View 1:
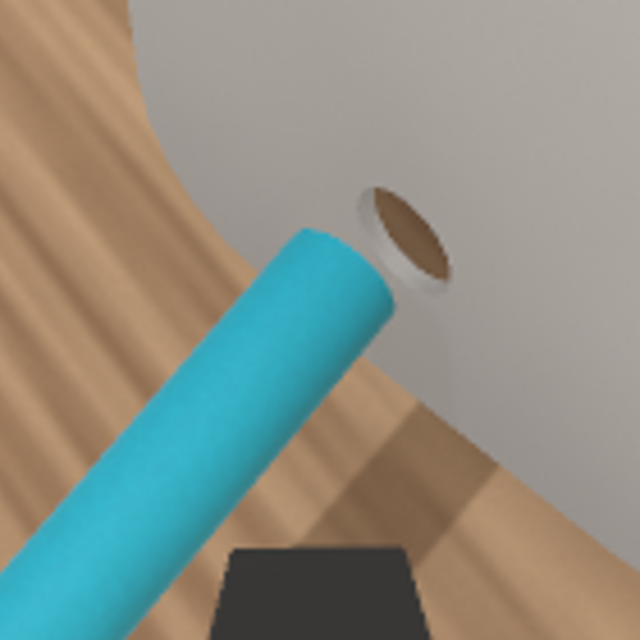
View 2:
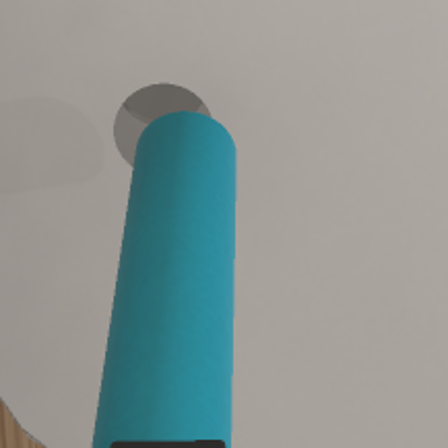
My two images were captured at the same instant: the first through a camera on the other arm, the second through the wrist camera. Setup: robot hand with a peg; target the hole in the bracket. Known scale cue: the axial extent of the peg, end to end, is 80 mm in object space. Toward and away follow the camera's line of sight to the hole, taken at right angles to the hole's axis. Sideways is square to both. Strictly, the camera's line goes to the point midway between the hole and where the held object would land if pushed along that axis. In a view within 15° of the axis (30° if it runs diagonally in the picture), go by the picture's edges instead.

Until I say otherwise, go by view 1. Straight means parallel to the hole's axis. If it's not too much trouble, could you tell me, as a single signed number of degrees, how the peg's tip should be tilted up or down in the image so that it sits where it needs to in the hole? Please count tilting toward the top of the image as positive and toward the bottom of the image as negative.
-10°

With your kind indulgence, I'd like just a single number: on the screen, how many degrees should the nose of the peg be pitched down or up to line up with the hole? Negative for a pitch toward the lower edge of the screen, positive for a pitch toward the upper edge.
-10°

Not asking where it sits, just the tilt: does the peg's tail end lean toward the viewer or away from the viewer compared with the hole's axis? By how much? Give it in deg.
toward, 1 deg

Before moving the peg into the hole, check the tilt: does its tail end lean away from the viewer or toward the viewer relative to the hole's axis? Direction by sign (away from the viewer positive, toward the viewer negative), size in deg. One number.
-1

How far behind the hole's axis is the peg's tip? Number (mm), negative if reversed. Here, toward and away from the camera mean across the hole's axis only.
-2

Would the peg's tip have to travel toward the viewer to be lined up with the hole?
no
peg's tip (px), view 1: (342, 276)
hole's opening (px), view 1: (403, 241)
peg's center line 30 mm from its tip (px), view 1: (91, 572)
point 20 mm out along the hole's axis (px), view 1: (214, 394)
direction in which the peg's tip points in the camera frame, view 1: [0.60, -0.67, 0.45]
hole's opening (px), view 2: (163, 130)
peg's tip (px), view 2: (185, 155)
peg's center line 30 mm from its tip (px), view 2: (169, 357)
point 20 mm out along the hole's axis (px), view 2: (165, 210)
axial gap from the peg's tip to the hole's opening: 7 mm
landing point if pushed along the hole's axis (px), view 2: (184, 130)
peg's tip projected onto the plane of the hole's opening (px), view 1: (404, 225)
